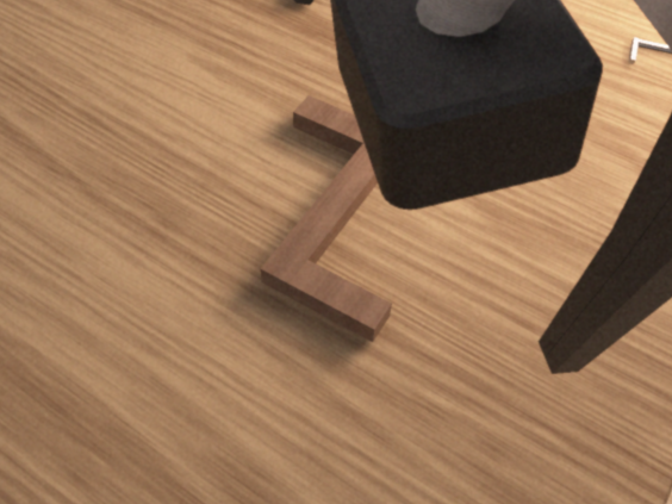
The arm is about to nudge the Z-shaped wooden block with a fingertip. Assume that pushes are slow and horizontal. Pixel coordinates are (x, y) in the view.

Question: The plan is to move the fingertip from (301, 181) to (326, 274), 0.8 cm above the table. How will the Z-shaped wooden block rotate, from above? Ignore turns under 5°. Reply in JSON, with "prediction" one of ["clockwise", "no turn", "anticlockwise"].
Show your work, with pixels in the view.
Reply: In the view, it goes mostly down.
The center of mass is at (337, 205).
The push's line passes left of the center of mass.
Pushing down, left of the center of mass, turns it counterclockwise.
Answer: {"prediction": "anticlockwise"}
